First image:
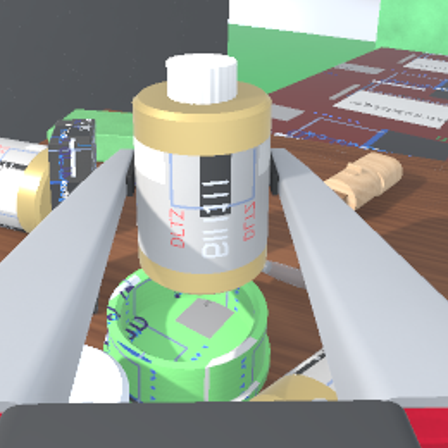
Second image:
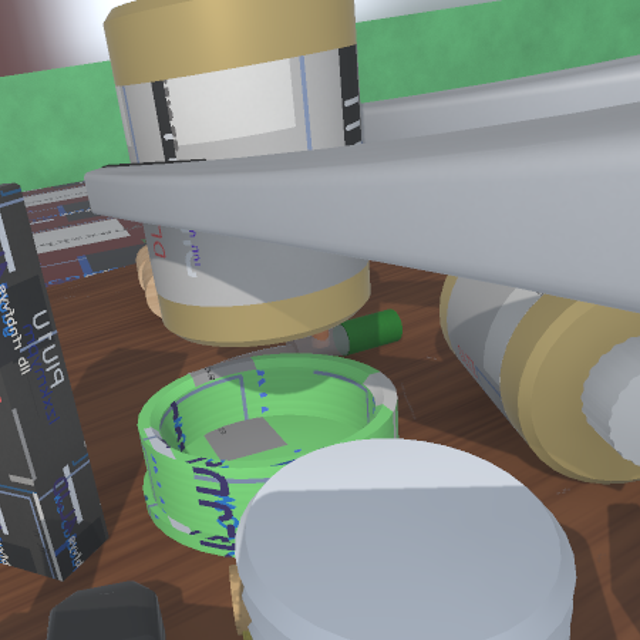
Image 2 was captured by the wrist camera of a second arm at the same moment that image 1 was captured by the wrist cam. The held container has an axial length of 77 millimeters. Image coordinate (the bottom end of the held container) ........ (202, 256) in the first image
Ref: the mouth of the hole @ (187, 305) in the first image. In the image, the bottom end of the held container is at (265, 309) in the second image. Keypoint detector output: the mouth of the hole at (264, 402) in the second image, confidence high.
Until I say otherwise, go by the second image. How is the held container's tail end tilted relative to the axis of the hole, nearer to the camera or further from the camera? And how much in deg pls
1° nearer
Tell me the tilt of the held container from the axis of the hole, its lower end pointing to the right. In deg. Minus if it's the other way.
1
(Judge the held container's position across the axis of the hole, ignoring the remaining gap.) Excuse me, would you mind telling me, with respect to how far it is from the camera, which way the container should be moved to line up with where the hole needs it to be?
Nearer the camera
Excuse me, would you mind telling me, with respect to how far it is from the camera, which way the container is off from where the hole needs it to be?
Too far from the camera
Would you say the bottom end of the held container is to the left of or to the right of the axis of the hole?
Right
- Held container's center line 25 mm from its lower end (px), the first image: (202, 197)
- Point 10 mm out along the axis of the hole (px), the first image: (188, 283)
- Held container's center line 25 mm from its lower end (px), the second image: (251, 201)
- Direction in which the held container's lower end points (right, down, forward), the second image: [0.16, 0.87, 0.46]
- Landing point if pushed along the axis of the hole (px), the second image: (275, 392)
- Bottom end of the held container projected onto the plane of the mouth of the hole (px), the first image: (201, 304)
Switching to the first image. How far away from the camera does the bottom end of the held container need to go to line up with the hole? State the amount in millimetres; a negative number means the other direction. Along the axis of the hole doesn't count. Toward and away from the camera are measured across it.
-0.6
